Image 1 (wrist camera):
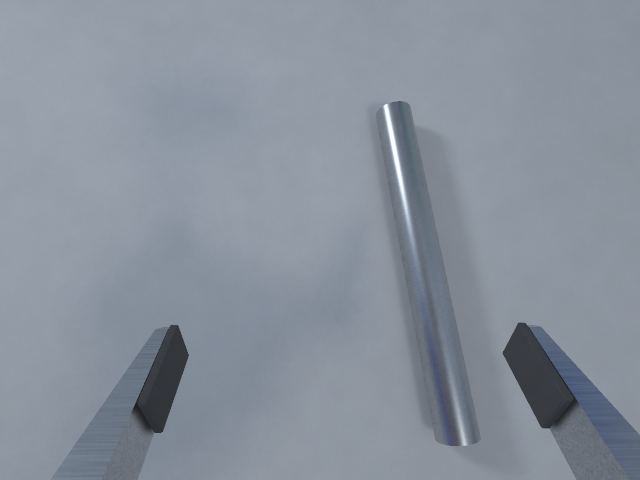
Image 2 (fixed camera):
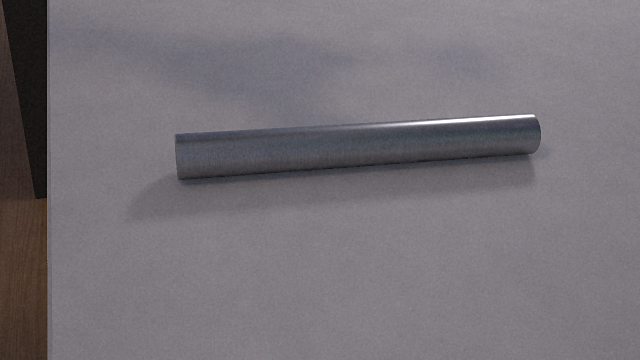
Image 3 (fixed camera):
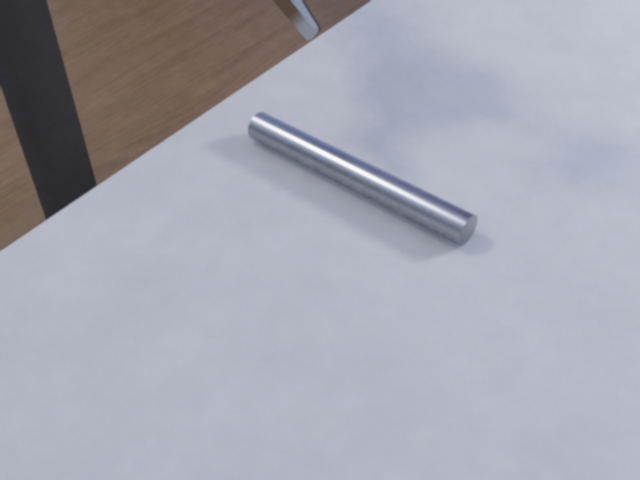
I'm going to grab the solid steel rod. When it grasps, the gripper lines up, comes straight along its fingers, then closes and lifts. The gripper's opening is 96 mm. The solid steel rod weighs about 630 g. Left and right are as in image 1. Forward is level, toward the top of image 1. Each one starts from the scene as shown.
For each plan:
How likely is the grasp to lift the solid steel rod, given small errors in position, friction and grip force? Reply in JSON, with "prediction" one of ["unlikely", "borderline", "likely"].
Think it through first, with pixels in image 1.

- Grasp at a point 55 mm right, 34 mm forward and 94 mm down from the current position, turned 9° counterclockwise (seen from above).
Open fingertips: (343, 285) and (502, 260)
Their height above the table: 12 mm
Way in: clear.
The fingers overlap it by 25 mm from their tips.
Width at the pads: 22 mm
Once gripped, the pads press on it head-on.
Weight: about 630 g
Center of mass: (421, 256)
The pads can hold that.
Answer: {"prediction": "likely"}

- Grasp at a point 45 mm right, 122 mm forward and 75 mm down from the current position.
Open fingertips: (327, 120) and (486, 121)
Their height above the table: 30 mm
Way in: clear.
Between the pads: nothing. They close 2 mm to the side of it.
Answer: {"prediction": "unlikely"}

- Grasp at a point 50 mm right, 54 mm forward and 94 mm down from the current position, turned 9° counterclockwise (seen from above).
Open fingertips: (336, 251) and (491, 227)
Their height above the table: 12 mm
Way in: clear.
The fingers overlap it by 26 mm from their tips.
Width at the pads: 22 mm
Once gripped, the pads press on it head-on.
Weight: about 630 g
Center of mass: (421, 256)
The pads can hold that.
Answer: {"prediction": "likely"}

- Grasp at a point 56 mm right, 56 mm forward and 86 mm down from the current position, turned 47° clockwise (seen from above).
Open fingertips: (369, 177) and (491, 293)
Their height above the table: 19 mm
Way in: clear.
The fingers overlap it by 14 mm from their tips.
They meet a corner or a slope.
That's too steep for friction to hold.
Answer: {"prediction": "unlikely"}

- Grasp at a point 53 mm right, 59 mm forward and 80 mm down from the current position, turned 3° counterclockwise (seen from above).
Open fingertips: (341, 228) and (509, 220)
Their height above the table: 26 mm
Way in: clear.
The fingers overlap it by 3 mm from their tips.
They meet a corner or a slope.
That's too steep for friction to hold.
Answer: {"prediction": "unlikely"}

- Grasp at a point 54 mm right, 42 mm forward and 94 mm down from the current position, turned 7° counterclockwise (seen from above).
Open fingertips: (342, 268) and (500, 249)
Their height above the table: 12 mm
Way in: clear.
The fingers overlap it by 26 mm from their tips.
Width at the pads: 22 mm
Once gripped, the pads press on it head-on.
Weight: about 630 g
Center of mass: (421, 256)
The pads can hold that.
Answer: {"prediction": "likely"}
